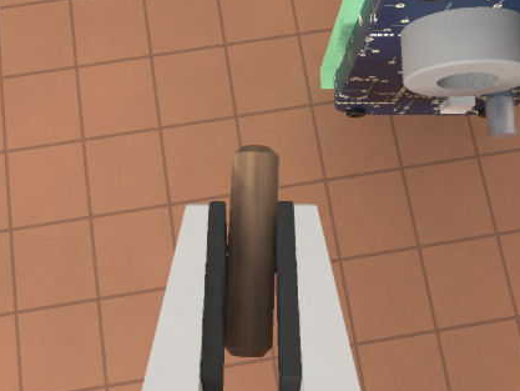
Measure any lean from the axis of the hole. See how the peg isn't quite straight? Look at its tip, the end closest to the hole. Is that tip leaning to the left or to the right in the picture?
Right
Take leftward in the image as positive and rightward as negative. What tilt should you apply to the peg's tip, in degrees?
3°
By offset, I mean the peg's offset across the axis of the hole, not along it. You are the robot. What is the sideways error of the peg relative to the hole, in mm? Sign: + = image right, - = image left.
-33.9 mm
